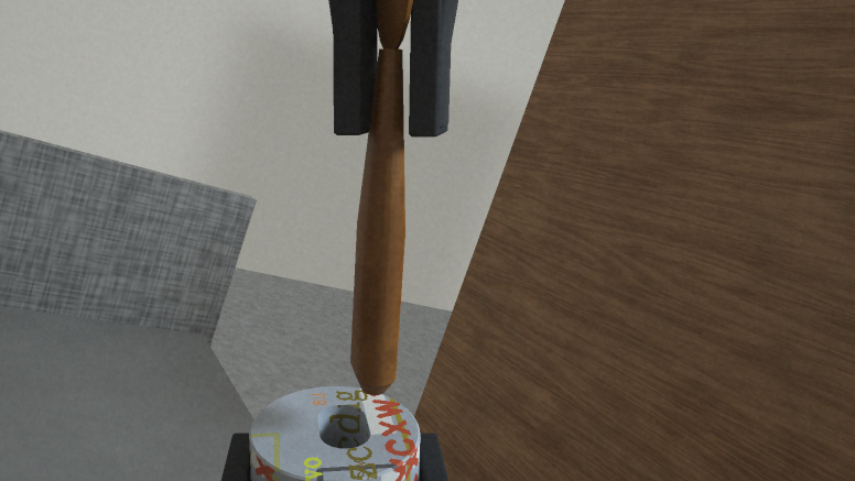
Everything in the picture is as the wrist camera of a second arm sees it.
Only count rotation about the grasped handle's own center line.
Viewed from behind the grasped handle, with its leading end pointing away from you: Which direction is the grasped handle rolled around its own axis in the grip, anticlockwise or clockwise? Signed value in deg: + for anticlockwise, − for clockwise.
28
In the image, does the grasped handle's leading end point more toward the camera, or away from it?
away
